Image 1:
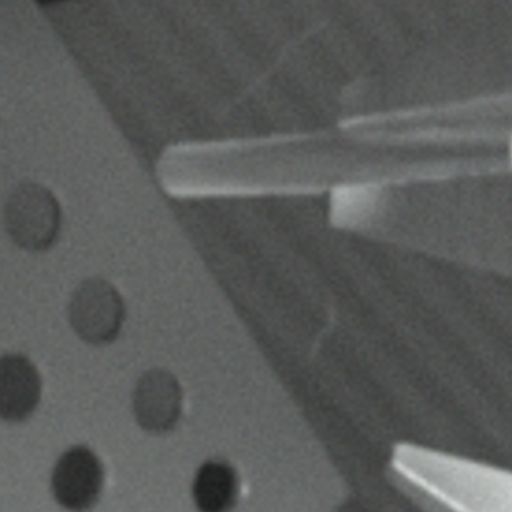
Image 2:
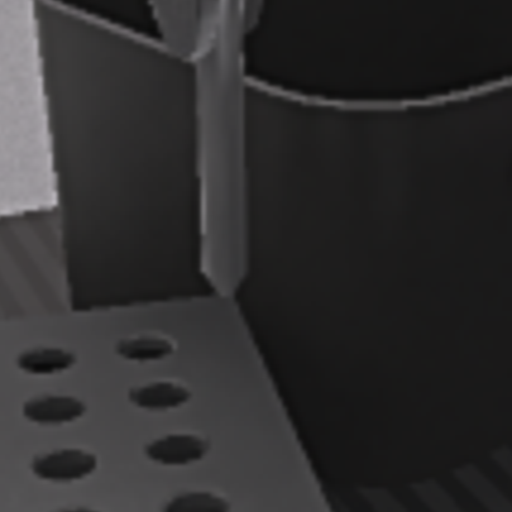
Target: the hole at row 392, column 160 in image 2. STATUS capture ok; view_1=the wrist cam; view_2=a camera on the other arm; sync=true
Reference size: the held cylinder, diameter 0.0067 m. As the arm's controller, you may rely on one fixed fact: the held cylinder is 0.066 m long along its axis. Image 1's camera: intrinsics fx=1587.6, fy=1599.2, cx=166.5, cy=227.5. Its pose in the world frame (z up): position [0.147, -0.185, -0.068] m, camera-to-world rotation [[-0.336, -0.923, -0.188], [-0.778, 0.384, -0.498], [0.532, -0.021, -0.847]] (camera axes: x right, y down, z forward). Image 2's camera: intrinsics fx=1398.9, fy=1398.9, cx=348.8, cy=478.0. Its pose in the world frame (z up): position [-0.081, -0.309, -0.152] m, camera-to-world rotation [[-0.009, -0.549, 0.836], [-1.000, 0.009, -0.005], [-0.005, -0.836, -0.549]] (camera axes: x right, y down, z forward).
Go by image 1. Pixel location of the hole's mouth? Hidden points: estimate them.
(35, 215)
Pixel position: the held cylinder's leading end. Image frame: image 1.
(161, 171)
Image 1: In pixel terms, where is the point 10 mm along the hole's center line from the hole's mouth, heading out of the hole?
(70, 213)
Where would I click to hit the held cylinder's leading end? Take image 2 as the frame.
(226, 293)
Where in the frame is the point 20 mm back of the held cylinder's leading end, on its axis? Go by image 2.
(222, 170)
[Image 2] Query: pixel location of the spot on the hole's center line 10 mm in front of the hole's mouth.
(155, 337)
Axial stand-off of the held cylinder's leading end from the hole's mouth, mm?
17.0 mm
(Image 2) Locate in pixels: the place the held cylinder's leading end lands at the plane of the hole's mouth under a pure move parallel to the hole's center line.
(231, 389)
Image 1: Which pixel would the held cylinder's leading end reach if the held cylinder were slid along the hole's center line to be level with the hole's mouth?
(98, 177)
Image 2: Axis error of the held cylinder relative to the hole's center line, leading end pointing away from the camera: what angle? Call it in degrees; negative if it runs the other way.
+2.0
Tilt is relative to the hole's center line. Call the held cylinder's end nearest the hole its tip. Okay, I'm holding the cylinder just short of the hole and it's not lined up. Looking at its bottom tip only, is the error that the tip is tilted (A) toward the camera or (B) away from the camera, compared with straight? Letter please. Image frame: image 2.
B
